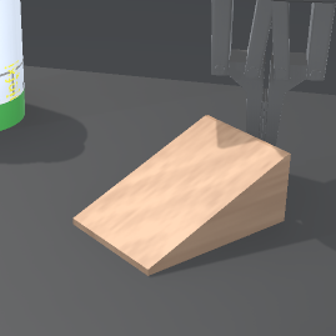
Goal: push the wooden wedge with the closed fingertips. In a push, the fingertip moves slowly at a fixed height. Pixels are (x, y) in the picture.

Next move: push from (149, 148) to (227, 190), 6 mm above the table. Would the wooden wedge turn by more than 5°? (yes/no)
yes
